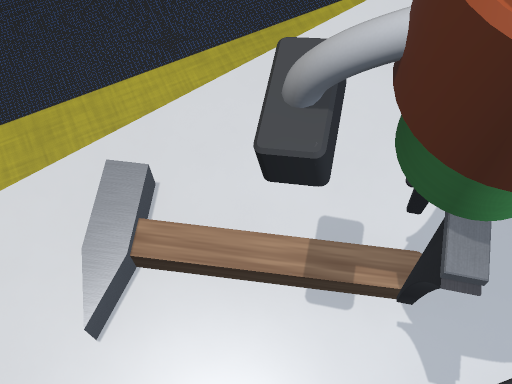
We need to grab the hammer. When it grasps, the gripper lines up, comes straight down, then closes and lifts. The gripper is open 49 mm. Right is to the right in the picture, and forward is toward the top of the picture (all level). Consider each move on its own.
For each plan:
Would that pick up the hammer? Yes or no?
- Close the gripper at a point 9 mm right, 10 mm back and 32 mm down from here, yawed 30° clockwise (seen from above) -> No
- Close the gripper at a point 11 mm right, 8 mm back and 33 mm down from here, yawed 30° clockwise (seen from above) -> No
